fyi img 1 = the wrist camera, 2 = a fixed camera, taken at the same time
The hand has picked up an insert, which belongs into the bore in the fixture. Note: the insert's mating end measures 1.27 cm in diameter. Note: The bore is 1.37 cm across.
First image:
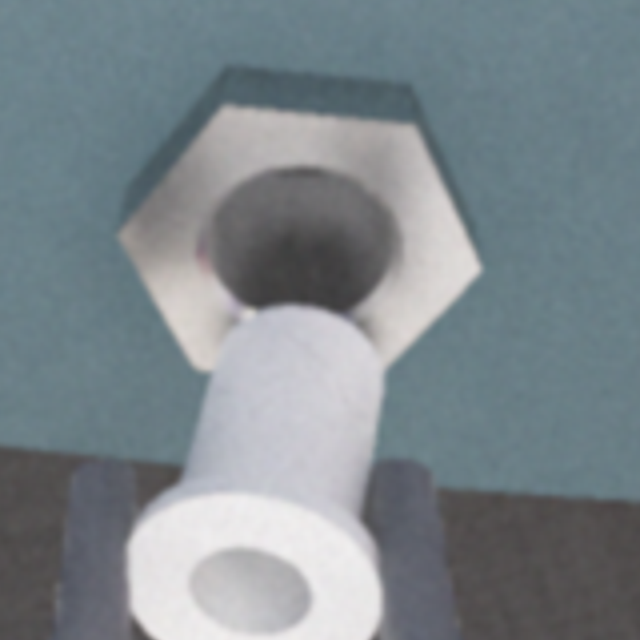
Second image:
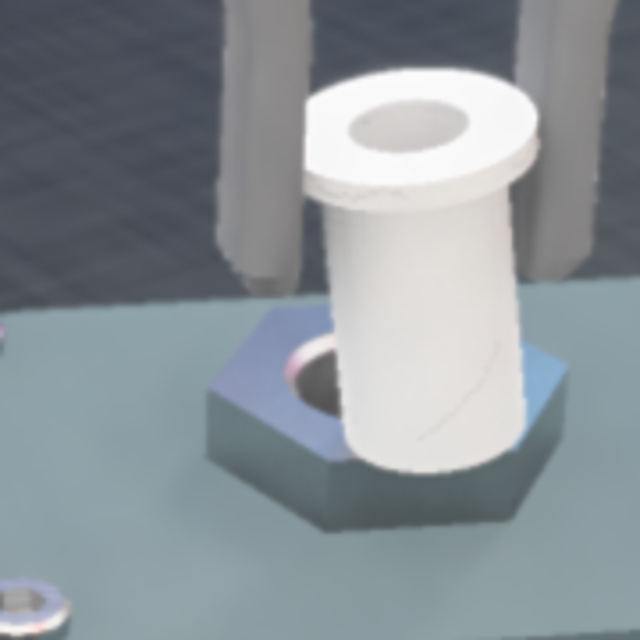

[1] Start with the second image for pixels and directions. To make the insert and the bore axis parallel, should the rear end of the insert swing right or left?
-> right
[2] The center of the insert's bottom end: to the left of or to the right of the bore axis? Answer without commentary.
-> right
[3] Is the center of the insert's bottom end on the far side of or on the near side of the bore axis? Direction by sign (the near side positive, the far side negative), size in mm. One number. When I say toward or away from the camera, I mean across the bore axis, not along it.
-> 10
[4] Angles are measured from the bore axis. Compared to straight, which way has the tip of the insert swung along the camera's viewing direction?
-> Away from the camera
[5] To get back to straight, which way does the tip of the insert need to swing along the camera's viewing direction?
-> Toward the camera
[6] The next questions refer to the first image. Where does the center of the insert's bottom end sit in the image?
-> (299, 374)
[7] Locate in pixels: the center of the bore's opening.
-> (300, 253)
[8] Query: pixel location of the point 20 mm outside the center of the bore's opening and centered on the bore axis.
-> (298, 432)
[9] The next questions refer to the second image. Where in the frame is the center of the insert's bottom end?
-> (434, 425)
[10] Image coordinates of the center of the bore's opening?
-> (389, 376)
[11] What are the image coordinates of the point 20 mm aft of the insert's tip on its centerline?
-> (412, 170)
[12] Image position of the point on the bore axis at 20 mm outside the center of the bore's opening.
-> (402, 125)
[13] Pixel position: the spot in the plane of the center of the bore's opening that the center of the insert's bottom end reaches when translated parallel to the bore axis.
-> (433, 443)
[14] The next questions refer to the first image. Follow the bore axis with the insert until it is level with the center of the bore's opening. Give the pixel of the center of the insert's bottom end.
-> (299, 362)
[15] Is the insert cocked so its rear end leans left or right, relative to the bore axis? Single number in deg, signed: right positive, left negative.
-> -7.4
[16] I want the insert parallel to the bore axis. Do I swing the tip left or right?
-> left
